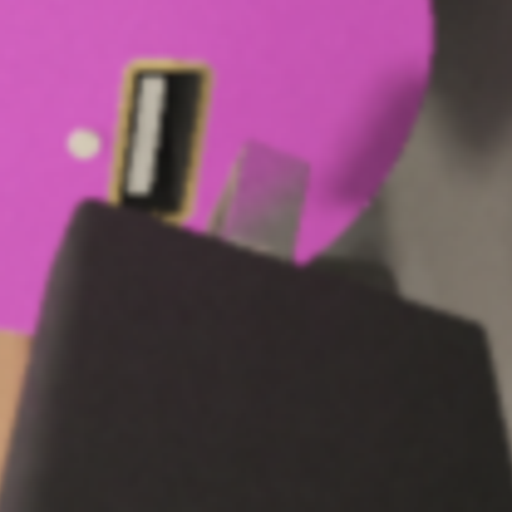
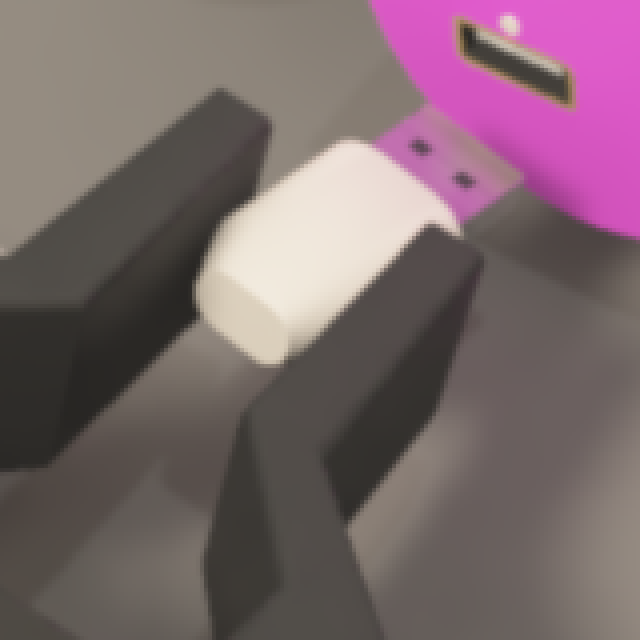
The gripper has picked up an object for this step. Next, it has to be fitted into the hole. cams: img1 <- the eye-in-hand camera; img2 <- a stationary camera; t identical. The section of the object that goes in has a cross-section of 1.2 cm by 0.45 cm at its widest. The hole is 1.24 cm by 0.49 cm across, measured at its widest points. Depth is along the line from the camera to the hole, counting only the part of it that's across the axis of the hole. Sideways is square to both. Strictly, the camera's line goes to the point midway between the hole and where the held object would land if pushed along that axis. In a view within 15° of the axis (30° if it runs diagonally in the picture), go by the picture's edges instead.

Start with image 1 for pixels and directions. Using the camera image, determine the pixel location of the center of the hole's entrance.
[159, 143]

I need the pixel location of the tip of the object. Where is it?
[247, 214]

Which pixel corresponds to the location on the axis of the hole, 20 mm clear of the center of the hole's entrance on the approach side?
[193, 340]

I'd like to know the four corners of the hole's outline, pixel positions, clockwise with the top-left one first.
[134, 67], [205, 69], [183, 215], [115, 214]

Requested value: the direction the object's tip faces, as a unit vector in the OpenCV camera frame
[0.11, -0.46, 0.88]

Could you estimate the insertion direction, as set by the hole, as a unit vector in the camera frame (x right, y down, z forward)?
[-0.17, -0.46, 0.87]

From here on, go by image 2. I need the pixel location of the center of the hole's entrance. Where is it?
[515, 63]

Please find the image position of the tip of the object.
[472, 156]

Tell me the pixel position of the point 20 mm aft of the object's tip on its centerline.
[342, 246]

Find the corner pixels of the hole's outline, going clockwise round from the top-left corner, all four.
[458, 19], [568, 70], [571, 106], [462, 56]

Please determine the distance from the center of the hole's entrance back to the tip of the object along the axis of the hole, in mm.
8

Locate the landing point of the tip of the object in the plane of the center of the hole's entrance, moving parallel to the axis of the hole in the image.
[520, 100]

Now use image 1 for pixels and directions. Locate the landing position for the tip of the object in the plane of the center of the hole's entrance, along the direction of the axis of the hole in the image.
[230, 142]

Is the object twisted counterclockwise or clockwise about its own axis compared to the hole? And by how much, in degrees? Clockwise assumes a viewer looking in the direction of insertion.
13° clockwise

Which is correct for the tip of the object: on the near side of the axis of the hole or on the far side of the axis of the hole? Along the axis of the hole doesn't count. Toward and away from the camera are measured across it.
Far side

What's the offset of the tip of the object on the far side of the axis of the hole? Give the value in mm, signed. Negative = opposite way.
+1

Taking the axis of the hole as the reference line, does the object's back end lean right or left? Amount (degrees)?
16° left

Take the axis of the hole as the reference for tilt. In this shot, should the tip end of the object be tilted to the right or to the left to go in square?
It should be tilted to the left.
